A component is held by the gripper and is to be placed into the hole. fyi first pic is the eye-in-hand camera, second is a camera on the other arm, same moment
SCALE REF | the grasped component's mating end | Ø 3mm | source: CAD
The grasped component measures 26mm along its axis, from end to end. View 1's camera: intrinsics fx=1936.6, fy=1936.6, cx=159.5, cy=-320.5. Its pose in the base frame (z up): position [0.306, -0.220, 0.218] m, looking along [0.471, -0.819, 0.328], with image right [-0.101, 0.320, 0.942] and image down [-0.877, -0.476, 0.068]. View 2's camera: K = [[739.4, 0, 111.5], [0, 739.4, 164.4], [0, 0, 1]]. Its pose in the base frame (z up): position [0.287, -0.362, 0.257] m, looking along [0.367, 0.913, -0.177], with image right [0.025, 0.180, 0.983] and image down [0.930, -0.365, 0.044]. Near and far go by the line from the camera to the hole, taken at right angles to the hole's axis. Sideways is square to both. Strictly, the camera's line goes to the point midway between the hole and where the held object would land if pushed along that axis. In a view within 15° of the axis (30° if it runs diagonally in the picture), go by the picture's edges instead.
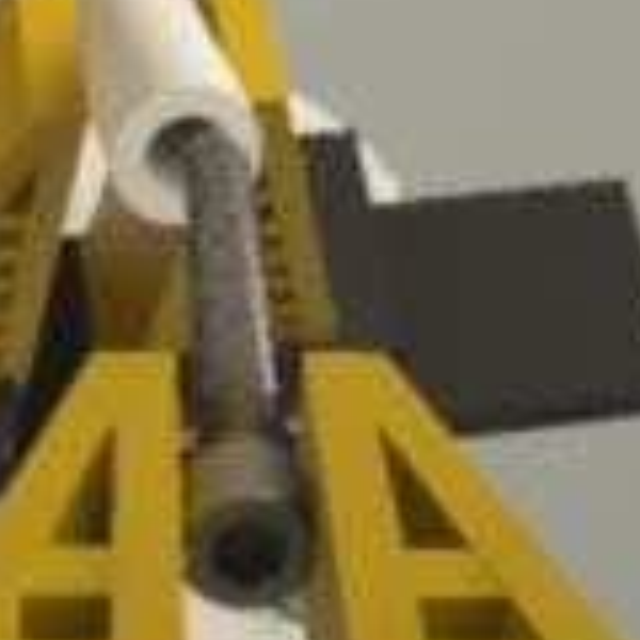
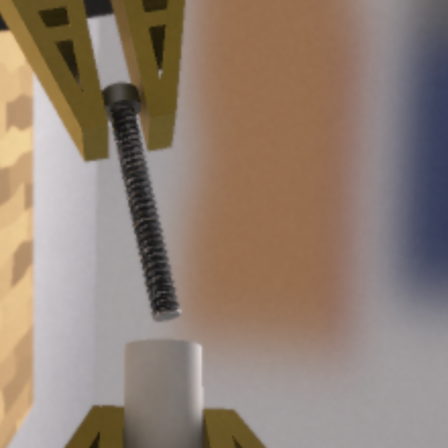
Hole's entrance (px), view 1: [187, 155]
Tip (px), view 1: [215, 156]
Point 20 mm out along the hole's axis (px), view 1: [312, 423]
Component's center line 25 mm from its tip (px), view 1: [245, 526]
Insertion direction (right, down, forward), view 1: [-0.22, -0.26, 0.94]
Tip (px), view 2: [167, 317]
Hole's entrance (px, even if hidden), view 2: [162, 346]
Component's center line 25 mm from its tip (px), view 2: [119, 102]
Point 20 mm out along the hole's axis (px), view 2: [162, 155]
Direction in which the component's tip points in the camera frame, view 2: [0.18, 0.88, -0.43]
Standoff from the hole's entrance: 3 mm
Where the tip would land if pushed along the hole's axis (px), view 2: [167, 350]
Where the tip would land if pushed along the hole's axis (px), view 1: [199, 123]
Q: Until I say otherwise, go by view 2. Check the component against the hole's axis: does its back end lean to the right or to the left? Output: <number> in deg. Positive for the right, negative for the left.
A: -12
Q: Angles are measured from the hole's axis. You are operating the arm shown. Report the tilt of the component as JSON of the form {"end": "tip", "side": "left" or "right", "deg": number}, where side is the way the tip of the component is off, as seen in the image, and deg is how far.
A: {"end": "tip", "side": "right", "deg": 12}
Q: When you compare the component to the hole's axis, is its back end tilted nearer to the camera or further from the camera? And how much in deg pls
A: Further, 1°
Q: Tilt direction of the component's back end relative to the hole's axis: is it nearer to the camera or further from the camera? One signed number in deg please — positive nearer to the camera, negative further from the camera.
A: -1
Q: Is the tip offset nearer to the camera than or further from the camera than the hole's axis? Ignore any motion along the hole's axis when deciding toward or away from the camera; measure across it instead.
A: Further
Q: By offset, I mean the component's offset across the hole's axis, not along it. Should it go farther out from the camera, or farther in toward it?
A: Farther in toward the camera, 2 mm.
